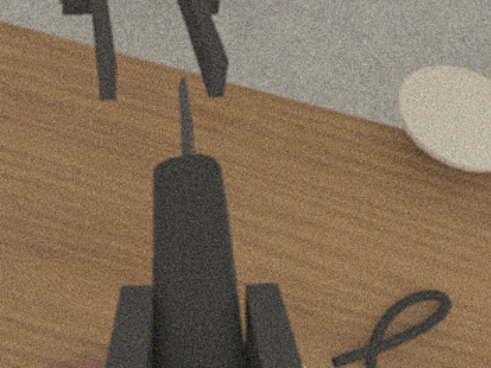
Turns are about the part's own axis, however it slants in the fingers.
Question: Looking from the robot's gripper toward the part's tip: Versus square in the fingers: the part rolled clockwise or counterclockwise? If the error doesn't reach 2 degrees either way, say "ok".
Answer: Counterclockwise
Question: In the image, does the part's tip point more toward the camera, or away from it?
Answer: Away
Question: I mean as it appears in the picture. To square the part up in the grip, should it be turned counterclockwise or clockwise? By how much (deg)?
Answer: 8 degrees clockwise
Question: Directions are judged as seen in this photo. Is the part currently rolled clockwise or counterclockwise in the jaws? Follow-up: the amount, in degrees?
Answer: 8 degrees counterclockwise
